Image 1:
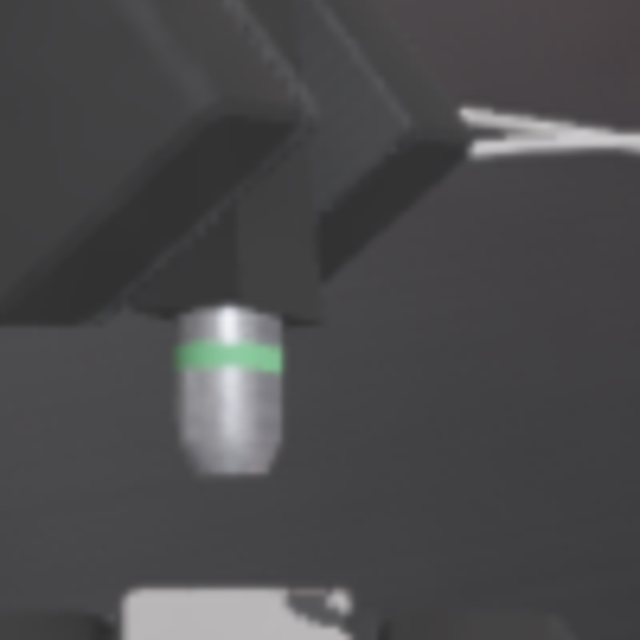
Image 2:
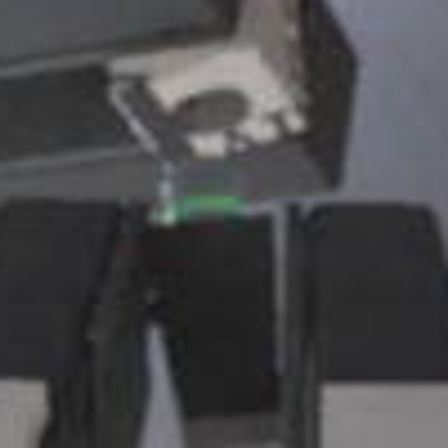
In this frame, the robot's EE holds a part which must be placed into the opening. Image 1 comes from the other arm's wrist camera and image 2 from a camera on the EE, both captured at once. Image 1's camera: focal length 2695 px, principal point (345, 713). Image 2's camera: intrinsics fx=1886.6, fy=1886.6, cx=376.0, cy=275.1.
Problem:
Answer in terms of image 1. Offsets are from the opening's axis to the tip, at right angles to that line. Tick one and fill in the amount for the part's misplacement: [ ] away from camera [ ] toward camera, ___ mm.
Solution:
Toward camera, 1.2 mm

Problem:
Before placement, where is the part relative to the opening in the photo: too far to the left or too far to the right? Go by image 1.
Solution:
It's too far to the left.

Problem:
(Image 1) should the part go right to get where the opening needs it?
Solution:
yes

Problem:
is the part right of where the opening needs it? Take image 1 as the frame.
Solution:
no

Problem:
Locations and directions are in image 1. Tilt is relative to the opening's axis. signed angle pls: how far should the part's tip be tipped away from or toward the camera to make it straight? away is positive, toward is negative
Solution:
+3°
